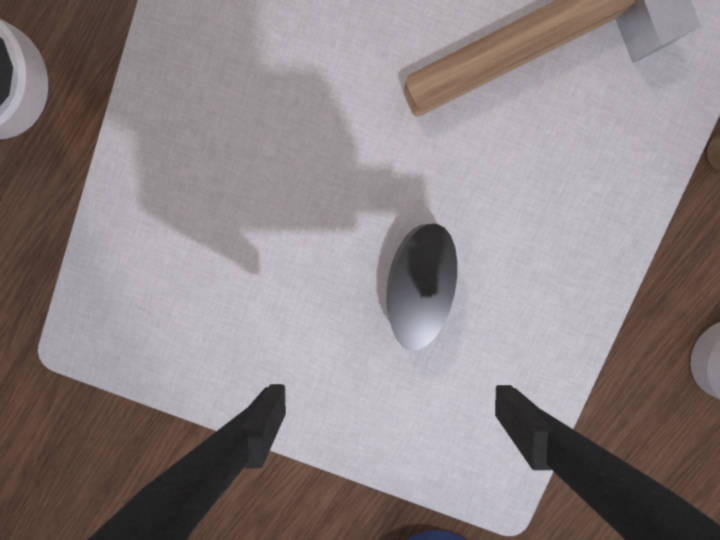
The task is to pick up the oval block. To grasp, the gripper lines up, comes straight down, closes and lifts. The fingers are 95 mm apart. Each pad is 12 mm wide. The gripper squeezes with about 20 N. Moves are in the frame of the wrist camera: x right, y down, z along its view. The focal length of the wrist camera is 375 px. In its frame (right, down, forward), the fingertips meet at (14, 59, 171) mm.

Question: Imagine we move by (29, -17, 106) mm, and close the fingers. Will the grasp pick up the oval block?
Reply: Yes.

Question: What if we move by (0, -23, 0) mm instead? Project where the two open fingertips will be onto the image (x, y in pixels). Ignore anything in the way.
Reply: (285, 348) and (494, 349)

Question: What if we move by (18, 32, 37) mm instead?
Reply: (331, 434) and (504, 435)

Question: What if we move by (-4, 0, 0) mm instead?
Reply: (276, 399) and (485, 400)

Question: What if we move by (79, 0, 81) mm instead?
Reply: (426, 358) and (568, 358)
